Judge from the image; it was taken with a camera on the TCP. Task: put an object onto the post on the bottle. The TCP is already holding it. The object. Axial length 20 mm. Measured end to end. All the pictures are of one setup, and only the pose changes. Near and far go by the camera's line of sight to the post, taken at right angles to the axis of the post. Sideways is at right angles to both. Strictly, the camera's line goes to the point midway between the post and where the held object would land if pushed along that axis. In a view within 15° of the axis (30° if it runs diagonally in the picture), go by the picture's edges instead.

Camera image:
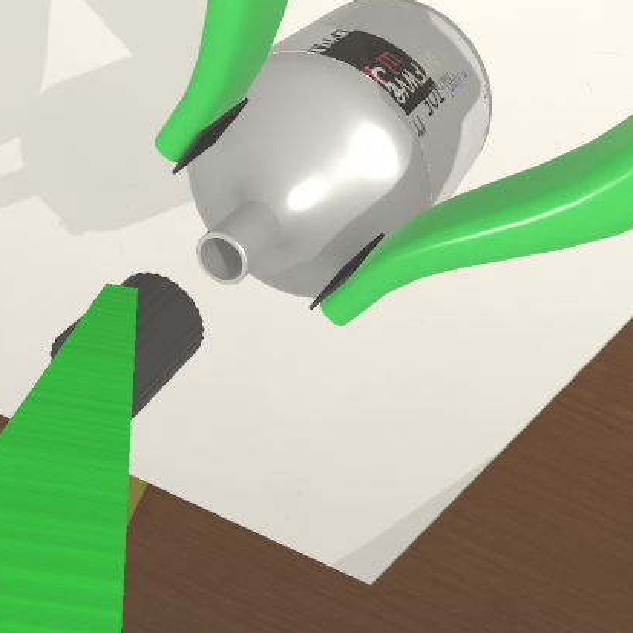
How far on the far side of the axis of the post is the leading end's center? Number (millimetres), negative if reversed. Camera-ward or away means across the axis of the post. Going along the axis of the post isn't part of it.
0

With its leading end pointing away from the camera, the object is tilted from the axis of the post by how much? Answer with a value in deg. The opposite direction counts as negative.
0
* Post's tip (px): (221, 259)

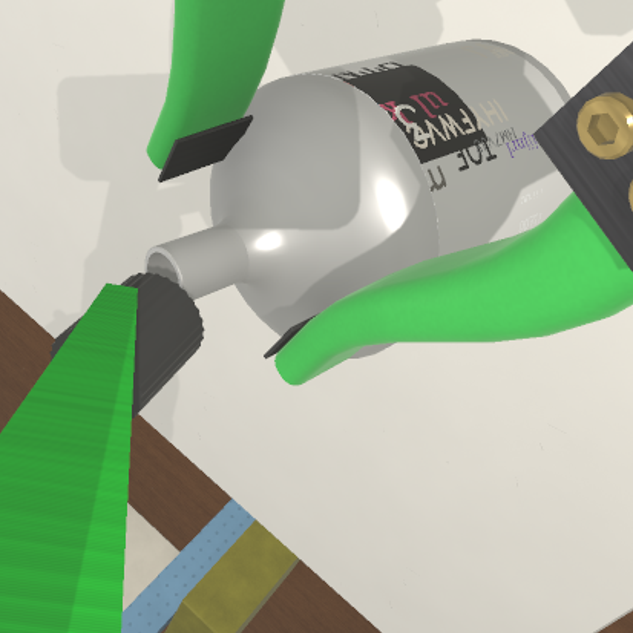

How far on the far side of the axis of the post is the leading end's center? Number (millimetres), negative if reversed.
0

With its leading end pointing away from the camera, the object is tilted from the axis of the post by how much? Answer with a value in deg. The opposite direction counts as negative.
+15
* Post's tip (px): (162, 277)

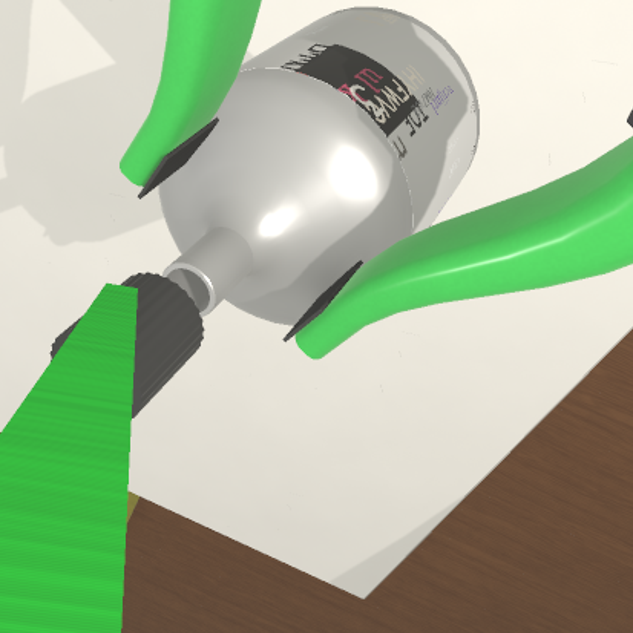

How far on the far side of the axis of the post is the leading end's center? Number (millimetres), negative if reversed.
0

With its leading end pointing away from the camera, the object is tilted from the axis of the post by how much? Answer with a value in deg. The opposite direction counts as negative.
0
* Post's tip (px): (187, 291)

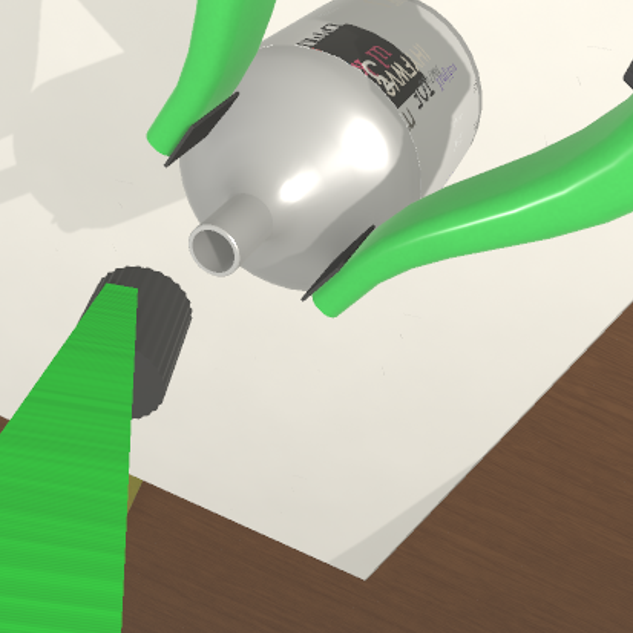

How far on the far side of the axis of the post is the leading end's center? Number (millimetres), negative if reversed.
+1

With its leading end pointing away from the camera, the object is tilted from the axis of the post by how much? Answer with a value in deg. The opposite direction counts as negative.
+7
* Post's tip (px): (213, 251)

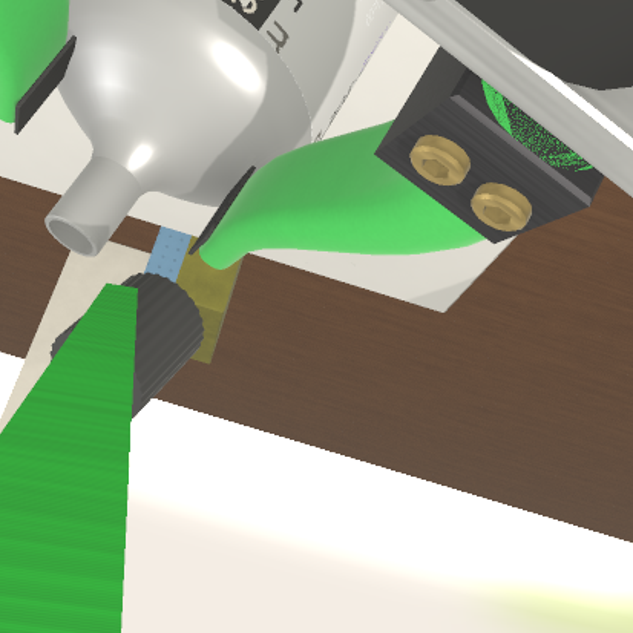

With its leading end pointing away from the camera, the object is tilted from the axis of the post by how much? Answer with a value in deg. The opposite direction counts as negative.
+22
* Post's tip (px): (70, 237)

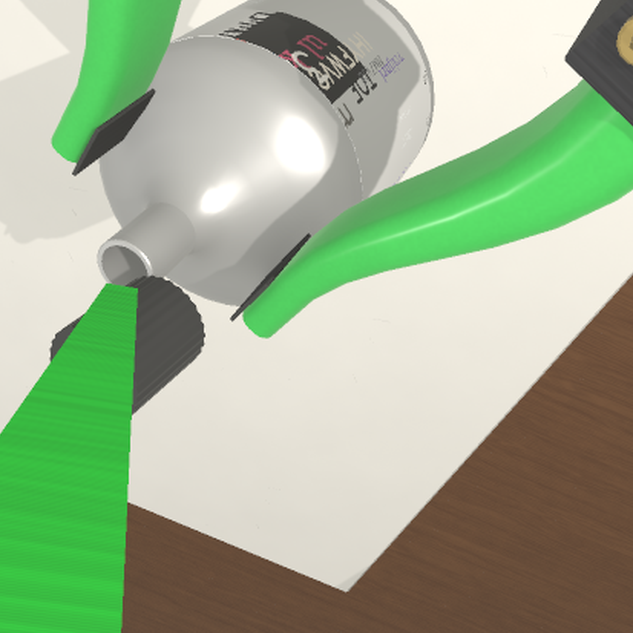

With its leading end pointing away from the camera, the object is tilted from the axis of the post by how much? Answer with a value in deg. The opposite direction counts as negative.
0
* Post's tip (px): (124, 269)

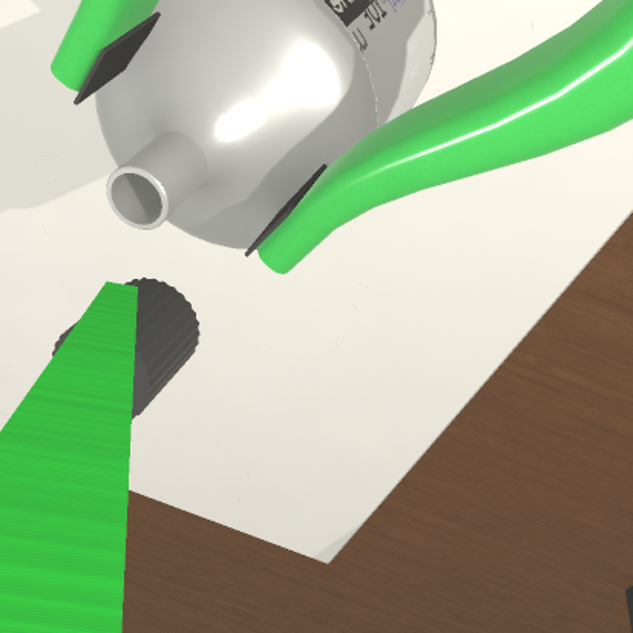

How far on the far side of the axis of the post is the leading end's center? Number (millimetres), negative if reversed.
+17

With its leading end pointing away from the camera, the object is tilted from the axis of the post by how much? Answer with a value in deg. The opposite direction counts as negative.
+8
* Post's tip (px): (136, 199)

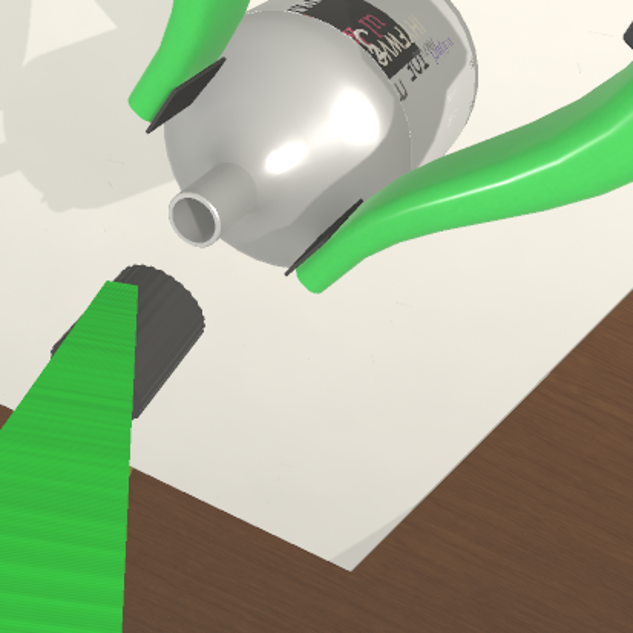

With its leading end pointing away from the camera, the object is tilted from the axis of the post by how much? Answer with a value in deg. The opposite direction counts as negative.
-11
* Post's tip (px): (193, 220)
